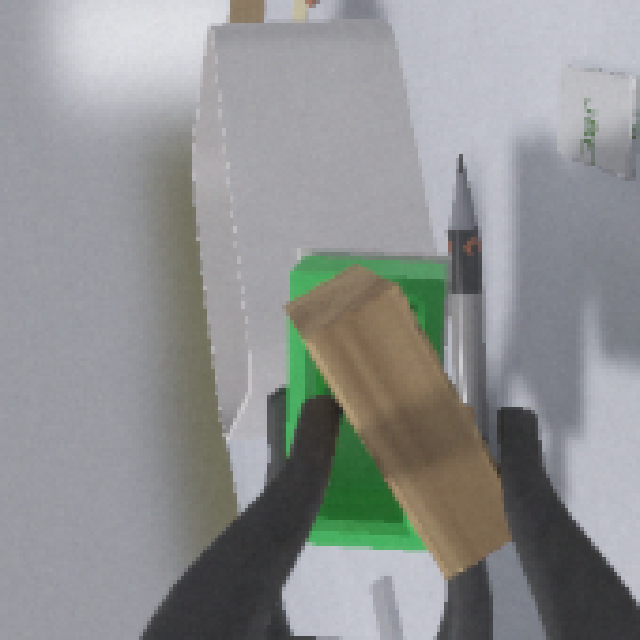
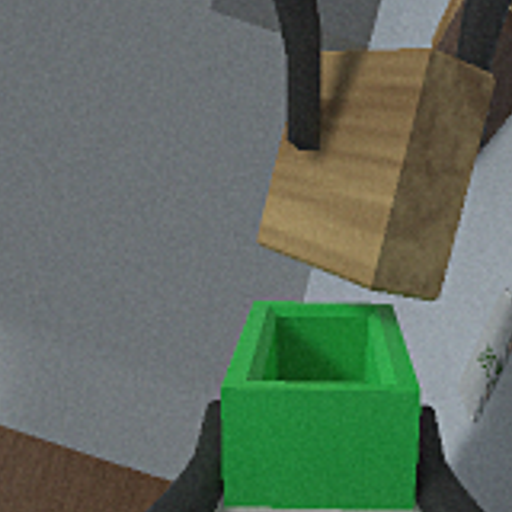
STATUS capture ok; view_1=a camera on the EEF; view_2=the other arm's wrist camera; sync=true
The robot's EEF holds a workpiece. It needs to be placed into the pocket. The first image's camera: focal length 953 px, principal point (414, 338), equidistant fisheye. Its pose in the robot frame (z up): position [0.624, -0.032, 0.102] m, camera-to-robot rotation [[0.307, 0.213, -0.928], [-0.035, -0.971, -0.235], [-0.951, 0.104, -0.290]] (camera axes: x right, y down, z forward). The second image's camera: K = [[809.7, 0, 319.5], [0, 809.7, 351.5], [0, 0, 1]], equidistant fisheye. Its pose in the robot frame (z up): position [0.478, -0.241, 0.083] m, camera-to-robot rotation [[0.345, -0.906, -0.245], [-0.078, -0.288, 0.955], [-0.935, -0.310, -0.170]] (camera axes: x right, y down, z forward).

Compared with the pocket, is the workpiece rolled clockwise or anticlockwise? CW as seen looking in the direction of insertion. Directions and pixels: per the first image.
Anticlockwise

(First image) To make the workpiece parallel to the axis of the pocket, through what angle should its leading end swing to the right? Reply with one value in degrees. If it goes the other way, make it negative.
12

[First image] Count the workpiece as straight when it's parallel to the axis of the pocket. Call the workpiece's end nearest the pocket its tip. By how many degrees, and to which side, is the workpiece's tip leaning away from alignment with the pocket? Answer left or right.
12 degrees, left

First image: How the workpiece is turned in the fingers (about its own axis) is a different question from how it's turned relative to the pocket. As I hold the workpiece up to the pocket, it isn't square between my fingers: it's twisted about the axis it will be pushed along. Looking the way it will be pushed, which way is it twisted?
Counterclockwise

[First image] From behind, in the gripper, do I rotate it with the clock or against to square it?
with

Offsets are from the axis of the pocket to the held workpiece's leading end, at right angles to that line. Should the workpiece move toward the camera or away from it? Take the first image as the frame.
away

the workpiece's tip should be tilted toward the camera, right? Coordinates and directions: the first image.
yes

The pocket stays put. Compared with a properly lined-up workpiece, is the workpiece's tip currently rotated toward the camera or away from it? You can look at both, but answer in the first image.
The tip is rotated 8° away from the camera.
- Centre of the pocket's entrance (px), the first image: (362, 418)
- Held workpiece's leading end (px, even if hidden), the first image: (375, 383)
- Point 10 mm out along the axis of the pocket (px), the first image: (358, 434)
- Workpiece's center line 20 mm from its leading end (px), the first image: (395, 406)
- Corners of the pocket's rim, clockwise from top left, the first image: (316, 300), (416, 305), (404, 527), (311, 521)
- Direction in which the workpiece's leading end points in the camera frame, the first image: [-0.20, -0.15, 0.97]
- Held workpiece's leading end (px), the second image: (339, 271)
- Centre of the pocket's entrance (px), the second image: (322, 337)
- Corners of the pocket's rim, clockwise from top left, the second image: (277, 307), (368, 308), (383, 379), (259, 377)
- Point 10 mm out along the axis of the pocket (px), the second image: (323, 286)
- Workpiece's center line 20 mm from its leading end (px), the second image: (363, 174)
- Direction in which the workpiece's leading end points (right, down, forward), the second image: [-0.24, 0.95, 0.19]
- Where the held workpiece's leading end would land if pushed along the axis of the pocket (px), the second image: (337, 323)
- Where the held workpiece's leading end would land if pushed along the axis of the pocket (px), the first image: (379, 368)
